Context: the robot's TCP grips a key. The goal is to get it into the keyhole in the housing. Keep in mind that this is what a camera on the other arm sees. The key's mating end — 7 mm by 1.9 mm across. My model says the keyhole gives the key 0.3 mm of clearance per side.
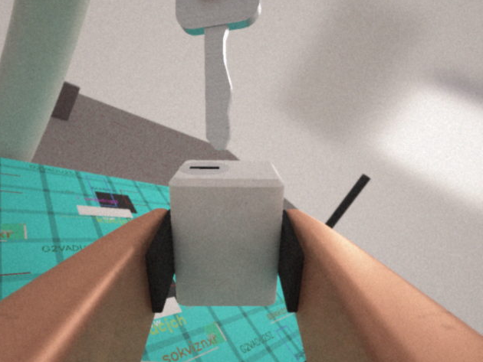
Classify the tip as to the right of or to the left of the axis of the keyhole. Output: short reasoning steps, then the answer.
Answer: Tip at (220, 149), keyhole at (204, 167)
Gap along the axis ≈ 4.8 mm
Pushed straight in, it lands at (220, 167)
Its miss has a component of 15.8 px to the right
Scale that way ≈ 3.89 px/mm
Offset = 15.8 / 3.89 = 4.1 mm
So: Right
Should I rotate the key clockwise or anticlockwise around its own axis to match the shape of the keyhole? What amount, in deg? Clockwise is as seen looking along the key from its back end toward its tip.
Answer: 13° anticlockwise
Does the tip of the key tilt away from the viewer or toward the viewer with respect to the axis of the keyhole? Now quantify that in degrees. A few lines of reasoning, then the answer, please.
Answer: If it were straight, the key would be seen about 79° from end-on
It's seen about 99° from end-on
Its back end leans 99 - 79 = 20° away from the viewer, so its tip points toward the viewer
So: 20° toward
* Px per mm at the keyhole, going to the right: 3.9
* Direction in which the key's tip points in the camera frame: [0.02, 1.00, -0.04]
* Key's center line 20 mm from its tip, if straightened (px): (219, 63)
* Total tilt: 20°
